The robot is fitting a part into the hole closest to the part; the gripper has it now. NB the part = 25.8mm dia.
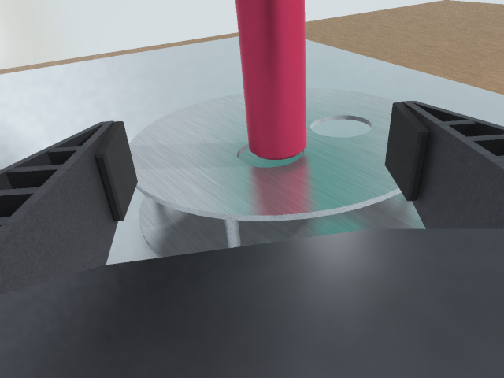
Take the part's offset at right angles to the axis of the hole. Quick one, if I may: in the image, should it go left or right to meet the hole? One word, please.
left
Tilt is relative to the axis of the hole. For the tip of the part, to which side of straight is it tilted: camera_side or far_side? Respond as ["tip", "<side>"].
["tip", "far_side"]
